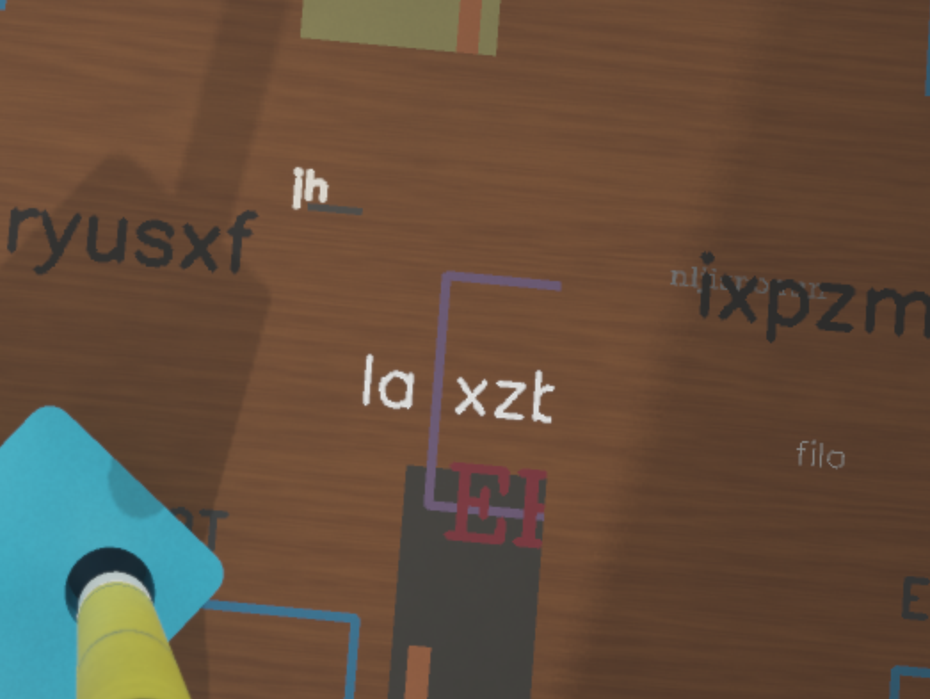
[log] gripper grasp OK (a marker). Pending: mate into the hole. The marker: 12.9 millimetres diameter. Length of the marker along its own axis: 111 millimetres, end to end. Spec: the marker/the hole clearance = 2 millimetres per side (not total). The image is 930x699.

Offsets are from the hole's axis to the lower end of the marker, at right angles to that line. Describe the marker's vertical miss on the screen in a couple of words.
Too far down

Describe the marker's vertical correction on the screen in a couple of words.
Move it up
